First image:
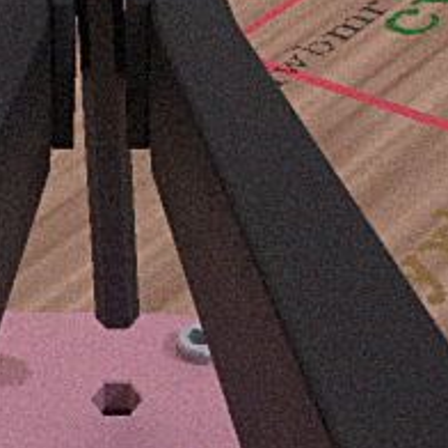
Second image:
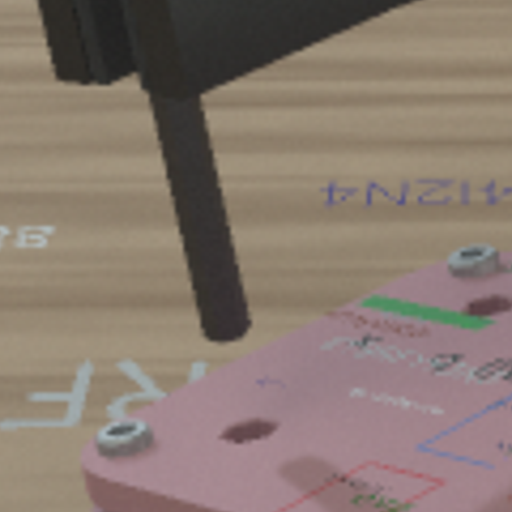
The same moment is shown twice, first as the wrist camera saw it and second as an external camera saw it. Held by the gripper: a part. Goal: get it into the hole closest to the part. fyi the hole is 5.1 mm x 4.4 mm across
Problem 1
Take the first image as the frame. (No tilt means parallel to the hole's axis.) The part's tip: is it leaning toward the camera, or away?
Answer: toward

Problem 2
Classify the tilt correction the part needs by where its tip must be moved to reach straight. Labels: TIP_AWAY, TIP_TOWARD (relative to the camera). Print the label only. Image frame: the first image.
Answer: TIP_AWAY

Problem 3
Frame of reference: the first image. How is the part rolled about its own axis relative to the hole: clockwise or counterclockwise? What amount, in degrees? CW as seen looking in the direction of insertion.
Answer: 1° counterclockwise

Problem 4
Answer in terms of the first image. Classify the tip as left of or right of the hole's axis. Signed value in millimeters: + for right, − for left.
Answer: 0.1

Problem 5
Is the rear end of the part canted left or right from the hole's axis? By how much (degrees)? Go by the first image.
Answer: 3° left

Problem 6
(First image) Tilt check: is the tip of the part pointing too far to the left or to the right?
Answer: right
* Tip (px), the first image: (117, 319)
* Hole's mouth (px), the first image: (116, 397)
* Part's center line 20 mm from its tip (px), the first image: (107, 130)
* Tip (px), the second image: (228, 334)
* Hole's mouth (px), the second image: (249, 430)
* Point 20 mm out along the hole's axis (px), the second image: (206, 215)
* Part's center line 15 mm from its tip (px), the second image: (192, 177)
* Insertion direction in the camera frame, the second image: [0.16, 0.95, 0.26]
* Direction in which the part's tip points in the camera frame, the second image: [0.17, 0.93, 0.34]
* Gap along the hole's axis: 9.1 mm
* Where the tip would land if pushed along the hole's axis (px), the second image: (247, 430)
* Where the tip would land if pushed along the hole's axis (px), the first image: (117, 396)
